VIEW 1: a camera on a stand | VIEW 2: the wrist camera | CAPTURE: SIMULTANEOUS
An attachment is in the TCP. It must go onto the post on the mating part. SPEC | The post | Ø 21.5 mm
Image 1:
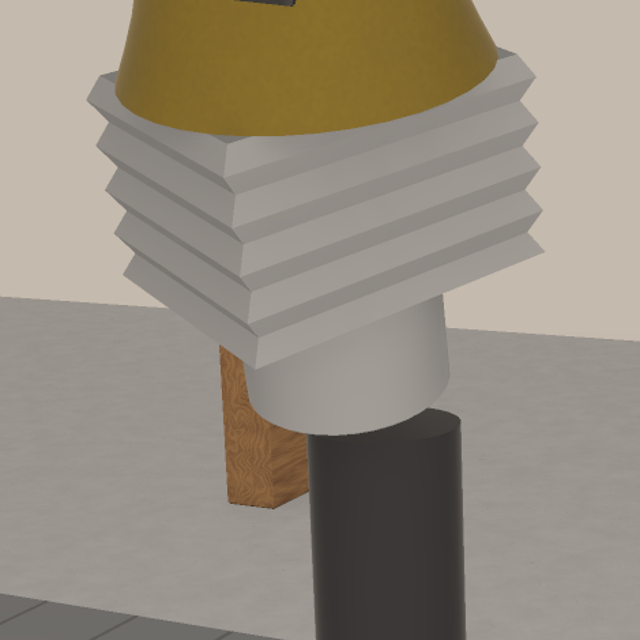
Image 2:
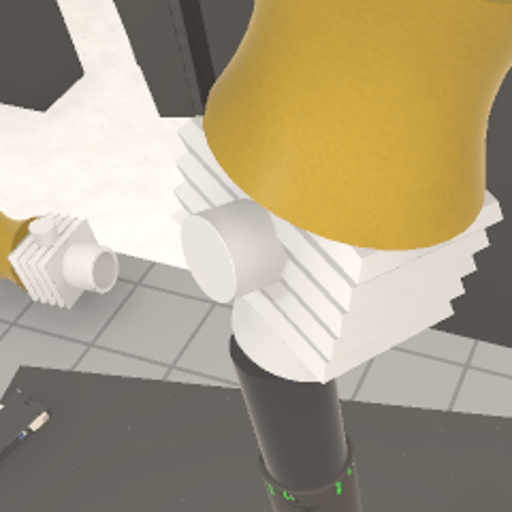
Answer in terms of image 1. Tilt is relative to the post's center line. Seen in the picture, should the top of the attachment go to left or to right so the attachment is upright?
right
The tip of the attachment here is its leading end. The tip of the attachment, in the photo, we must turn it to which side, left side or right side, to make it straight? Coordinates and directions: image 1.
left
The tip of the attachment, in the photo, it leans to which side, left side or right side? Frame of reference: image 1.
right
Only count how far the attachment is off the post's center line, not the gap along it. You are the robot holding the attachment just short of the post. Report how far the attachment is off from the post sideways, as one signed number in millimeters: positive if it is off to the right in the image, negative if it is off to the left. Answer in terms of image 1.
-4.4 mm
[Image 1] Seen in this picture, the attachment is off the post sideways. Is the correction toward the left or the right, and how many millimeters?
Toward the right, 4.4 mm
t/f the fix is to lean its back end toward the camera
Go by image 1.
false
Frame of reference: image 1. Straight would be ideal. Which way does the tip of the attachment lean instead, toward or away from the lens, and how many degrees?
Away from the lens, 18.1°
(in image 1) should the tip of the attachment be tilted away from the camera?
no
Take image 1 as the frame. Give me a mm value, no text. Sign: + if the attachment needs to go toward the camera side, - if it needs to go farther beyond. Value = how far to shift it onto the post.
-4.7
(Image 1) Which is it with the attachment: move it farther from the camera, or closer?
Move it farther from the camera, 4.7 mm.
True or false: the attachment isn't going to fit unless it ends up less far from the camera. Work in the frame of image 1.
False
